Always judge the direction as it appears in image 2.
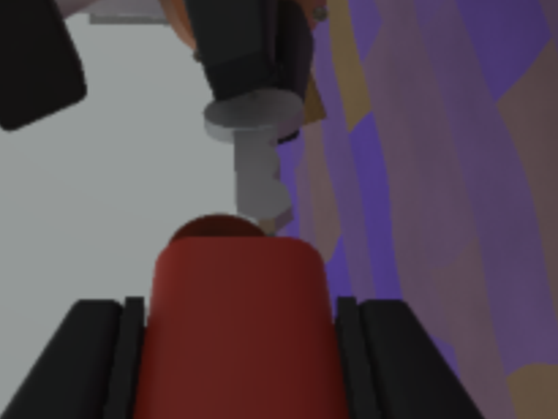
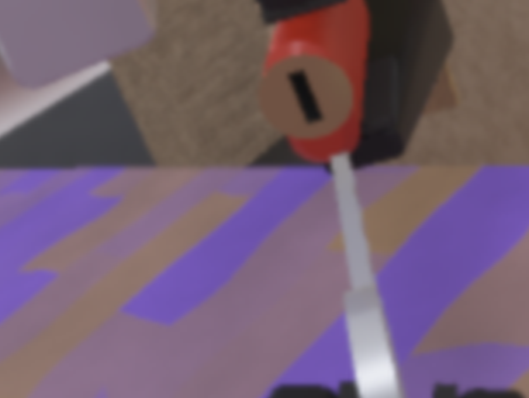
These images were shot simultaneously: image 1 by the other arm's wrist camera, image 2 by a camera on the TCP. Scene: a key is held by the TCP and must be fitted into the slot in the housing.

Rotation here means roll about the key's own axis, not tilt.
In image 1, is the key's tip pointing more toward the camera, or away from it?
toward
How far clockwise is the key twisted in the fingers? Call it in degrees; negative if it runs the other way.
-14
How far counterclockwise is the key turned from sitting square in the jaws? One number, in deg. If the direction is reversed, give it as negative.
14
